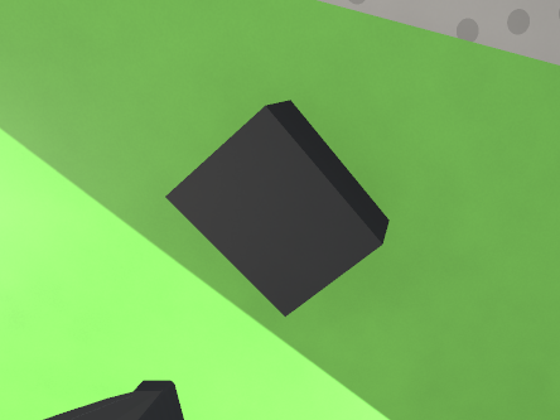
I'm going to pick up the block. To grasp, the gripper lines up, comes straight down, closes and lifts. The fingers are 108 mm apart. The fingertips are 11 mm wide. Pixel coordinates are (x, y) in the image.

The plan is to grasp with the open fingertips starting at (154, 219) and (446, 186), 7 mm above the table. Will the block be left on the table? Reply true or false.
false
